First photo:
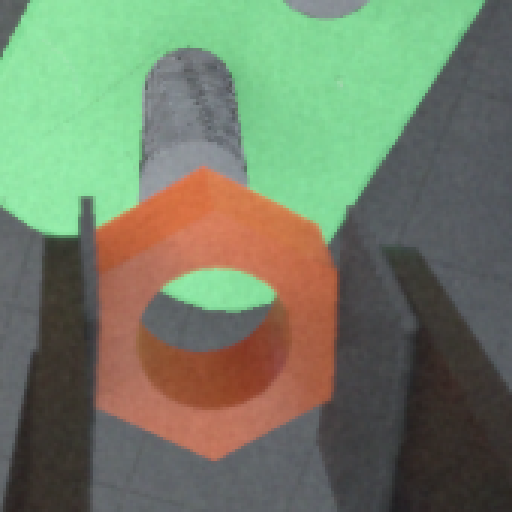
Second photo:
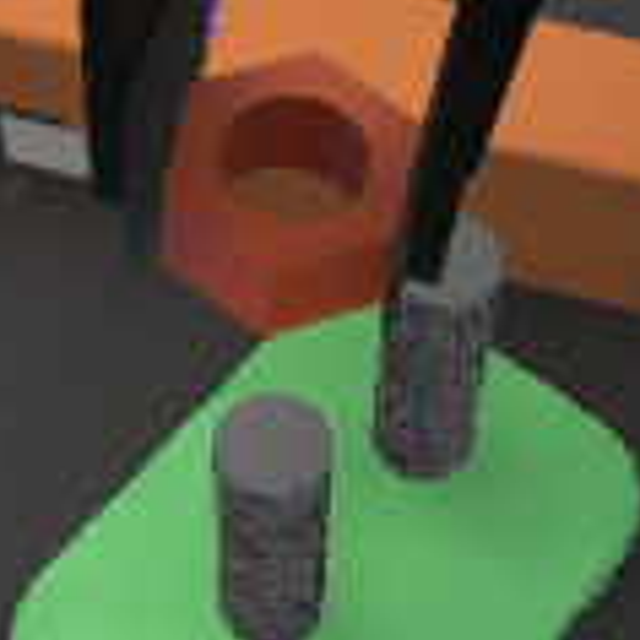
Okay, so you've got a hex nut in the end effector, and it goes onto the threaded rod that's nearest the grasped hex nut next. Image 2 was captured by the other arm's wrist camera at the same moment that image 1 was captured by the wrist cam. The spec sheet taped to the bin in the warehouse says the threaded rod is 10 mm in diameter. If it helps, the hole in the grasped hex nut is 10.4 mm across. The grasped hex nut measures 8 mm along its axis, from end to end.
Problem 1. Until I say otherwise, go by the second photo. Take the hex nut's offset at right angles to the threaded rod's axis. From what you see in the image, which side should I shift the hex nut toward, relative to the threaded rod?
The left

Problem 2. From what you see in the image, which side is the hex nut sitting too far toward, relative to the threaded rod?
The right

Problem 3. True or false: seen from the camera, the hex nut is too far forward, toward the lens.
False

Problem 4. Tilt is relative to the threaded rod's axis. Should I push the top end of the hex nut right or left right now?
Left
